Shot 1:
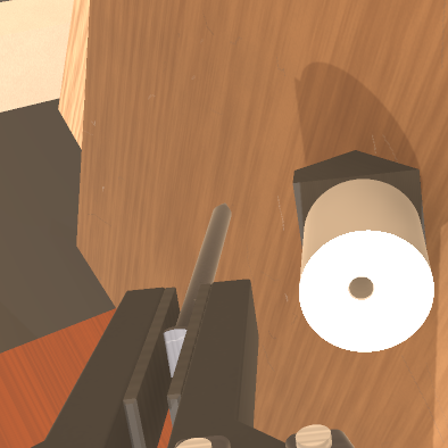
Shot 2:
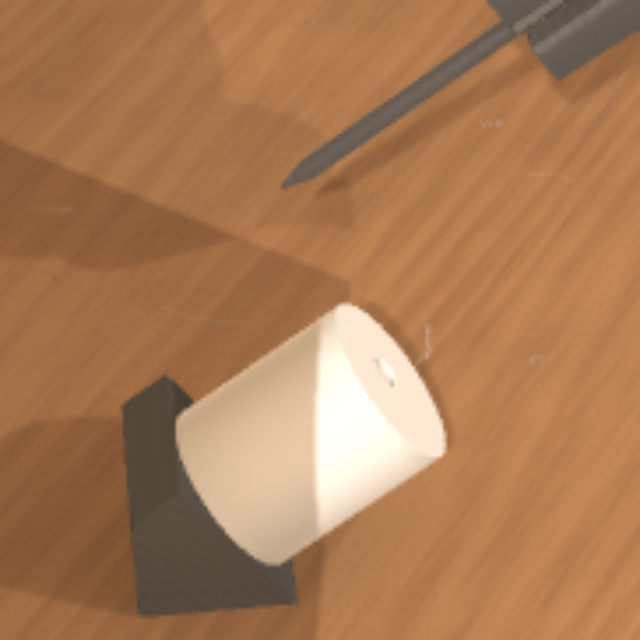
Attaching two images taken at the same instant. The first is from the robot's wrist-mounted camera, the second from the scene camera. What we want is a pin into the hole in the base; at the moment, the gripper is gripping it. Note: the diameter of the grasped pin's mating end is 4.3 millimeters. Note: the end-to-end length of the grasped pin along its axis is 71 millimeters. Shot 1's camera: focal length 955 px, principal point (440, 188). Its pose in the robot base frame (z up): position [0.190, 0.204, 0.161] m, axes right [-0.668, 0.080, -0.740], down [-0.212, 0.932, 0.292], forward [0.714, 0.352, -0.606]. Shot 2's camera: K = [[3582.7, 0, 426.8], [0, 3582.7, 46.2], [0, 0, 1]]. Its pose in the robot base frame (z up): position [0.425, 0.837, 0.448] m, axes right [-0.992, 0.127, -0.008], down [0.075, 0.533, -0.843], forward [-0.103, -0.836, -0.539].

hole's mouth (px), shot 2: (385, 371)
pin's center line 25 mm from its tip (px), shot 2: (385, 114)

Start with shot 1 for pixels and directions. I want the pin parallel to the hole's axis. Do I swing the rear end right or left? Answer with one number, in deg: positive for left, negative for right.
0
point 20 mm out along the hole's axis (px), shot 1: (363, 326)
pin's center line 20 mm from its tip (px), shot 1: (215, 236)

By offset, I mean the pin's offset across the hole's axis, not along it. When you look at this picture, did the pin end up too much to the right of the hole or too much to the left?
left

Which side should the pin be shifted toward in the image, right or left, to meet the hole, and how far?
Right, 34.8 mm
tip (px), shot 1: (224, 204)
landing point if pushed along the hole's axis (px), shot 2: (275, 191)

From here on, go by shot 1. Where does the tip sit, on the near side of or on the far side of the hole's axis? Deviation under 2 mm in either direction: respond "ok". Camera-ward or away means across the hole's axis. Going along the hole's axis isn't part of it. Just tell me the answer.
near side

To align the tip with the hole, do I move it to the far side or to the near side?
far side
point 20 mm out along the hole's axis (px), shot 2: (471, 313)
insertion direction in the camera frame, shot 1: [-0.10, -0.34, 0.93]
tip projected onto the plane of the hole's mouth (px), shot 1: (225, 202)
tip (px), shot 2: (280, 188)
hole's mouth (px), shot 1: (361, 288)
